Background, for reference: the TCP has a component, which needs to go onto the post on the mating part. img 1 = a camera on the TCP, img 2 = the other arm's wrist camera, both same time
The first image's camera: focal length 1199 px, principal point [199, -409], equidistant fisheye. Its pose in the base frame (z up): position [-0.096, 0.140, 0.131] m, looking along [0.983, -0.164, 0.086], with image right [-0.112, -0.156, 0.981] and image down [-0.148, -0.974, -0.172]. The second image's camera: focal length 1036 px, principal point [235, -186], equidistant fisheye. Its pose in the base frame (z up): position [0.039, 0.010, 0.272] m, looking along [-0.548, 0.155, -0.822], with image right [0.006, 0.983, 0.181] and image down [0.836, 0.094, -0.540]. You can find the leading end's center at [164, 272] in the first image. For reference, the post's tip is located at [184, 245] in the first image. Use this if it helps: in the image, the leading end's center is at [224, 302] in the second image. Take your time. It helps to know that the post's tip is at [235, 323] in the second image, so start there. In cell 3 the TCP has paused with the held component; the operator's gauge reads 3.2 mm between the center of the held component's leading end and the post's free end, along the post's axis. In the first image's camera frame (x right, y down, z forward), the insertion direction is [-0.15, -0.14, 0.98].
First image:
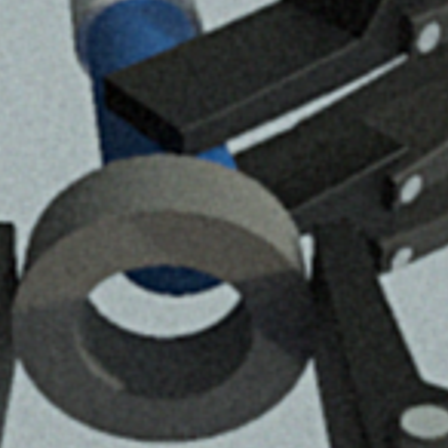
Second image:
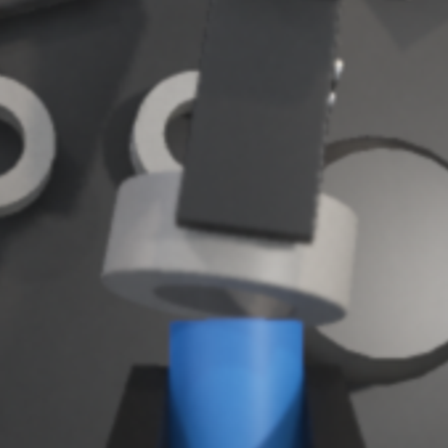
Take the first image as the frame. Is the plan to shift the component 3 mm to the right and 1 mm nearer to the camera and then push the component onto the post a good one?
Not yet. Tilt the component's tail end 6 degrees to the right and 9 degrees further from the camera, pivoting on its leading end. Then make that move, and guide it straight on.
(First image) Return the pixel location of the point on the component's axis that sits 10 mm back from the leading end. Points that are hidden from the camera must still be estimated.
[164, 316]
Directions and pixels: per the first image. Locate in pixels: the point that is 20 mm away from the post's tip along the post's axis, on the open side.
[208, 349]
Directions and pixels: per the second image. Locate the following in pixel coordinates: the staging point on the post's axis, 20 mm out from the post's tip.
[235, 186]
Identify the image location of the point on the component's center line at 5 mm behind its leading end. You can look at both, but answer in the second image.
[228, 269]
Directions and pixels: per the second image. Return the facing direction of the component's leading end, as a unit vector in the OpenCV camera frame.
[-0.14, 0.78, -0.61]
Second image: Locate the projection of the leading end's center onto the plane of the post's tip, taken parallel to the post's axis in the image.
[223, 324]
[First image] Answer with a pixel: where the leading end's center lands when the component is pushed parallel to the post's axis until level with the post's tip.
[161, 257]
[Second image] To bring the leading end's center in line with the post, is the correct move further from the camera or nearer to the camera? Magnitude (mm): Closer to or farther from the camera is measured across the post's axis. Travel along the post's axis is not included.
Nearer, 3 mm
